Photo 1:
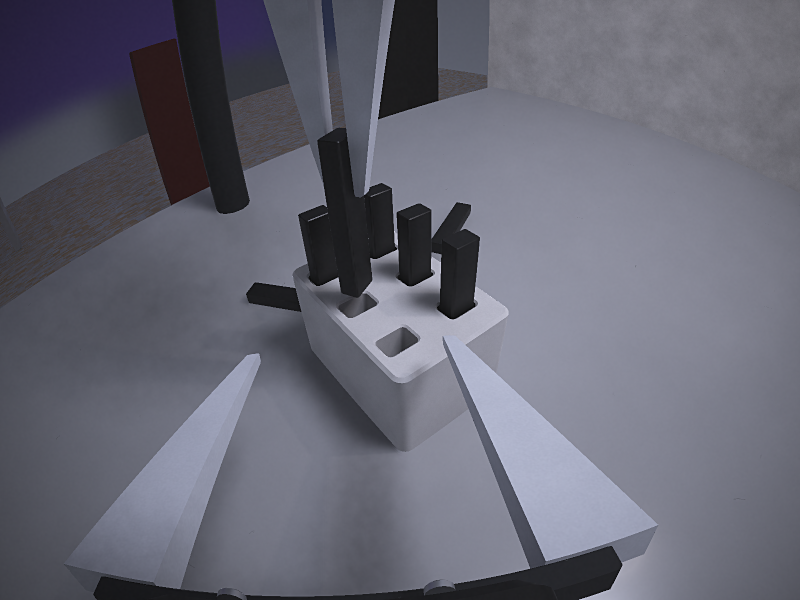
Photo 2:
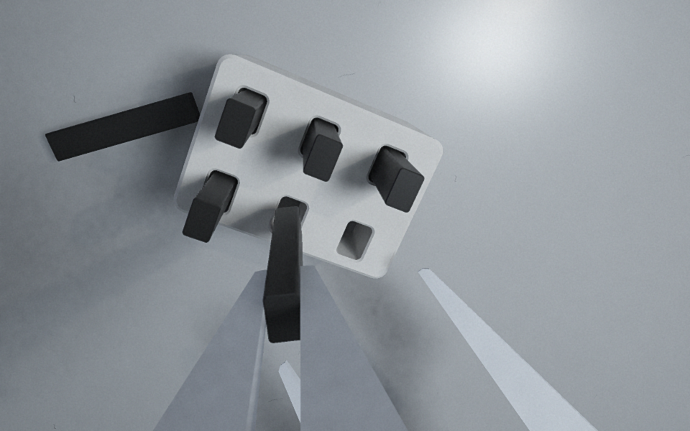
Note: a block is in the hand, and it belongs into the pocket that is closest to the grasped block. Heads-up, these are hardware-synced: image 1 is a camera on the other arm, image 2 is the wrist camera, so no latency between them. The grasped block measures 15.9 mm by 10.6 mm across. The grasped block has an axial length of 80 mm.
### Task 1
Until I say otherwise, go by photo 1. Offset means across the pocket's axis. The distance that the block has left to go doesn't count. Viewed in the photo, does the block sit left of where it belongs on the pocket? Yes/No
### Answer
No

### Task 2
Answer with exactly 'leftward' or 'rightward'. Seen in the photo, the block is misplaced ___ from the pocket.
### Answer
rightward

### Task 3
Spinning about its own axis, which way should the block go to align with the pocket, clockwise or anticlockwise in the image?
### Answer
It should go clockwise.

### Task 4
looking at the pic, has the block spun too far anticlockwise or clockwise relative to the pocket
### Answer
anticlockwise

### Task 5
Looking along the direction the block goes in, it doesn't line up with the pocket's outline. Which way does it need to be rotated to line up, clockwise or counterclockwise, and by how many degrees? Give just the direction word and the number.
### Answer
clockwise 27
